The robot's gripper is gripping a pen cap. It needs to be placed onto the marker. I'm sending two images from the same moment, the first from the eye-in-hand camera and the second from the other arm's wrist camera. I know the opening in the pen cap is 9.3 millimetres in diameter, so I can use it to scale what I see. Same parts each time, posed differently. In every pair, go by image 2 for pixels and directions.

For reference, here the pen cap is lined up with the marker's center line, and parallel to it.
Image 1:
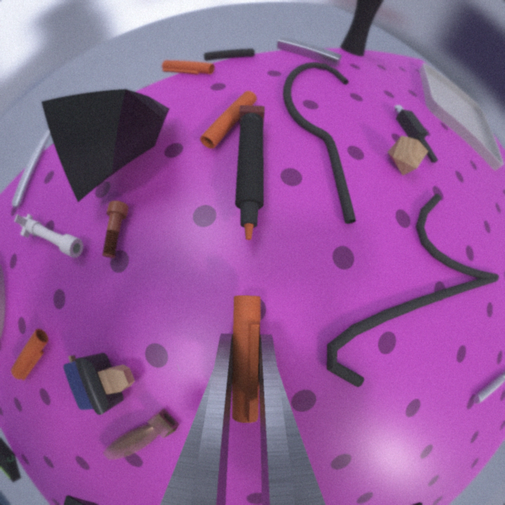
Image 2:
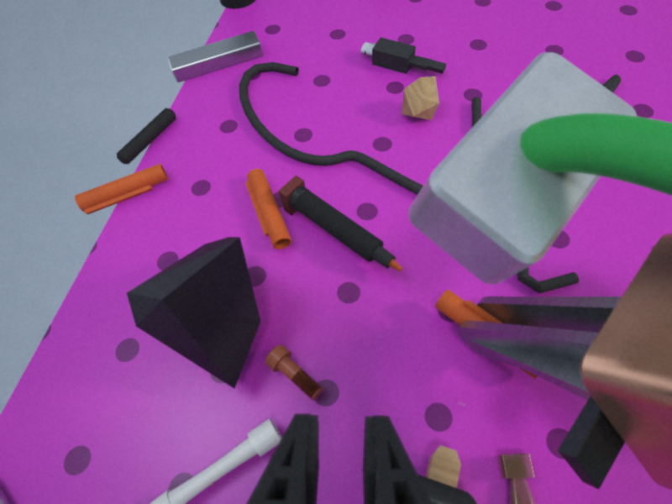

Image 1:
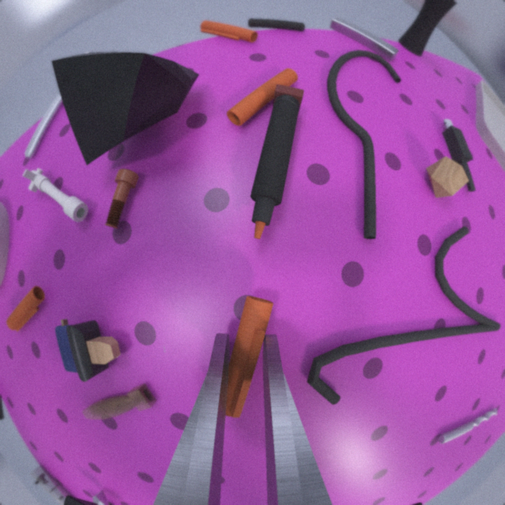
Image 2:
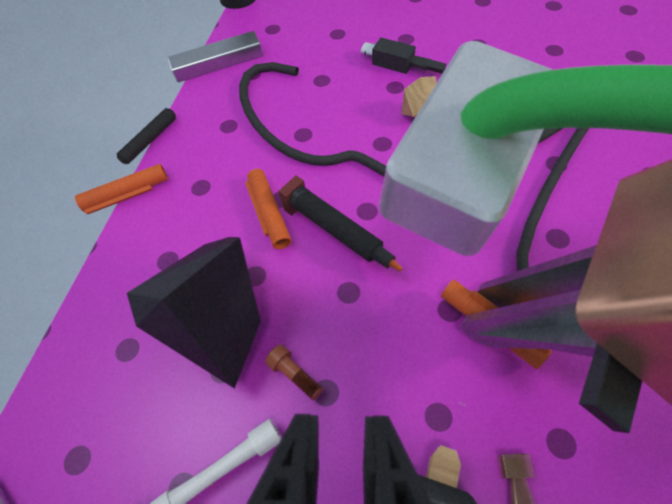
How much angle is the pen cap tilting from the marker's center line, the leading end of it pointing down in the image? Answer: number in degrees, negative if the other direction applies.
-2
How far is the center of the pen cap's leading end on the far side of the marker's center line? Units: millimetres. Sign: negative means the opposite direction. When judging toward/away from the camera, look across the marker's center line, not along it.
3.0
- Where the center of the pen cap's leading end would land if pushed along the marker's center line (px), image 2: (409, 261)
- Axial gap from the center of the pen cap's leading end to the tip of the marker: 24.0 mm

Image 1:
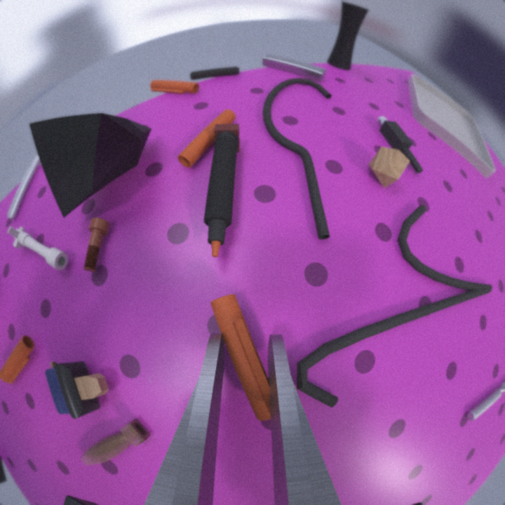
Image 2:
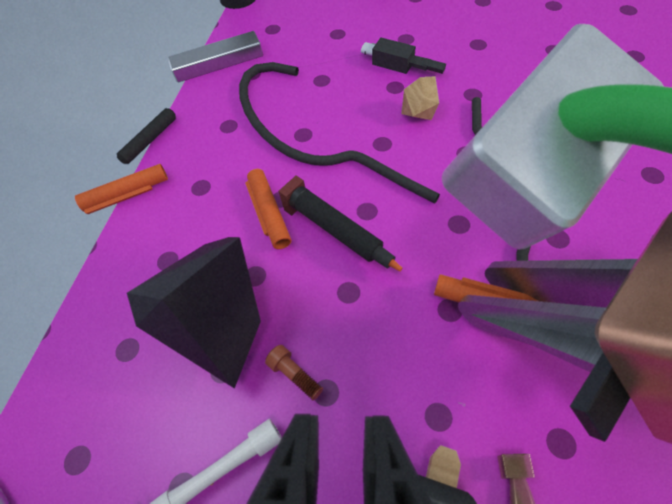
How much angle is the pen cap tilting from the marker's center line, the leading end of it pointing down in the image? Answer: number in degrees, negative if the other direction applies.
20
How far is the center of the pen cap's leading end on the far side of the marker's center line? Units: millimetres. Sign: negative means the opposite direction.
1.7
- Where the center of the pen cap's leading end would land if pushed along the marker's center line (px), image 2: (406, 263)
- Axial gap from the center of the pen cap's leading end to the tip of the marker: 18.9 mm

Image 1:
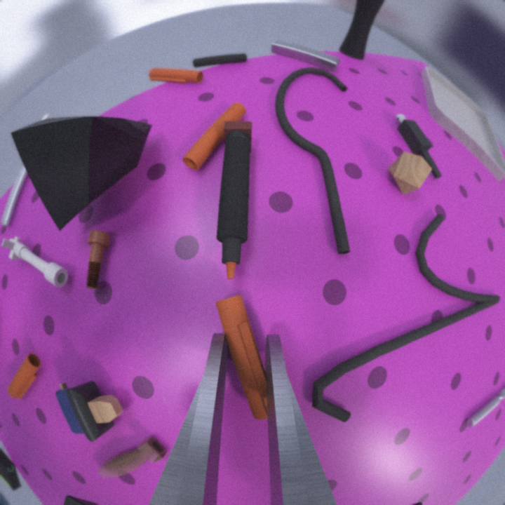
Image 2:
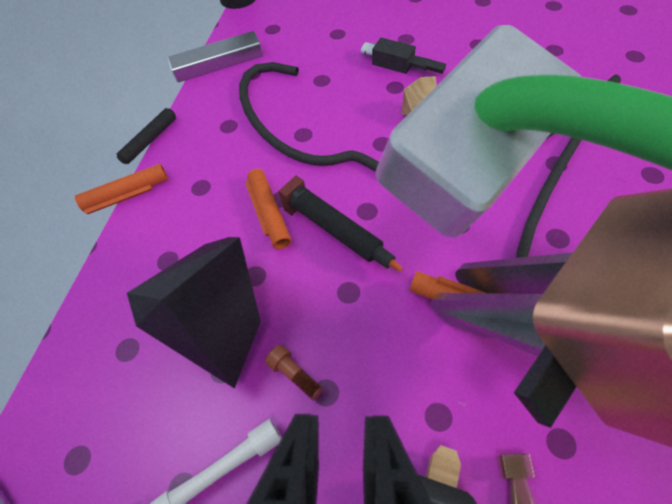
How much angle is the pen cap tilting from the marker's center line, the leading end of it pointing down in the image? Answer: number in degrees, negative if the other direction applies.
15
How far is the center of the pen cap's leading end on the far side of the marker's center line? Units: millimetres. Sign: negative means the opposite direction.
1.0
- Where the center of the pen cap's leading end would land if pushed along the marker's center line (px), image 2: (400, 271)
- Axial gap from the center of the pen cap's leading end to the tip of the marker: 8.0 mm

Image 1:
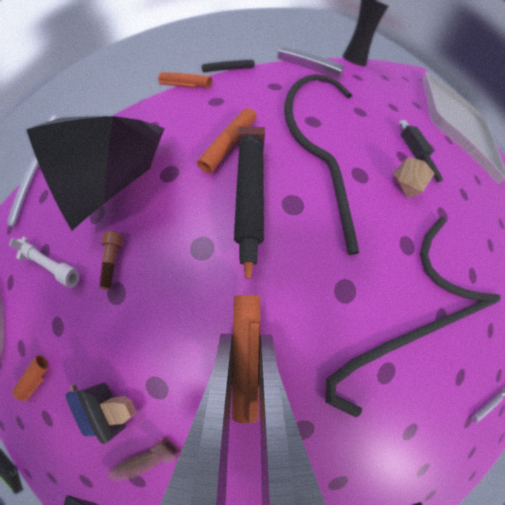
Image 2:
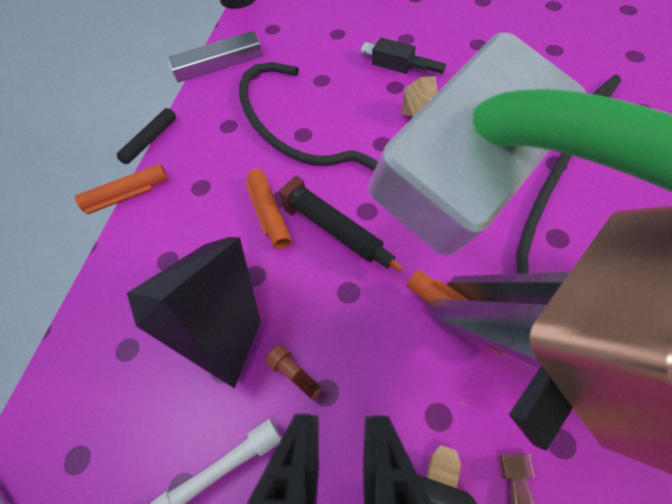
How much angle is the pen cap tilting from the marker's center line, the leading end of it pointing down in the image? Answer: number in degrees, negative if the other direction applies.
0
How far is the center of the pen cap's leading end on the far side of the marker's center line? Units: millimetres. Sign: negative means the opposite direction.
0.1
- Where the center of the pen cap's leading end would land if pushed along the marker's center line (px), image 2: (401, 270)
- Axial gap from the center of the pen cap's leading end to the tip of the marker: 7.6 mm

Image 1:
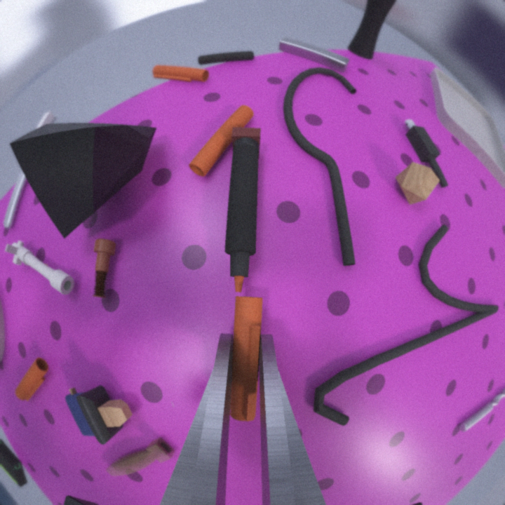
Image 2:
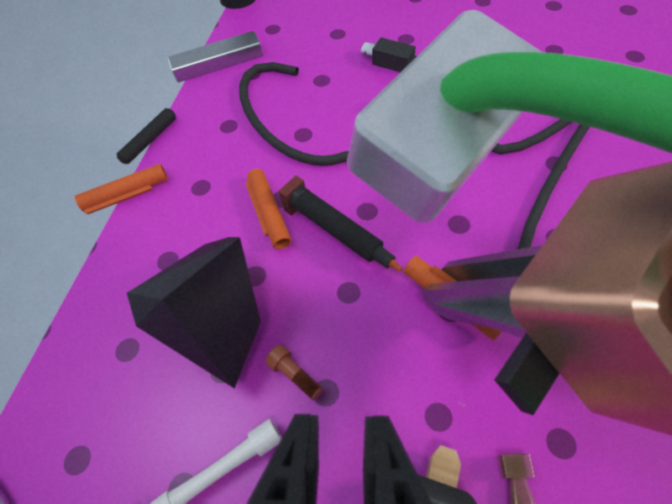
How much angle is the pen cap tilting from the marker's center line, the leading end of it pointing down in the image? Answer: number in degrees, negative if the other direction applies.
-2
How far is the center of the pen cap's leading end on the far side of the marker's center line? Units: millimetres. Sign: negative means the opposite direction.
0.0
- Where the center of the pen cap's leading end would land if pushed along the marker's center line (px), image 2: (406, 261)
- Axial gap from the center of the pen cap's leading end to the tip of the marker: 1.9 mm
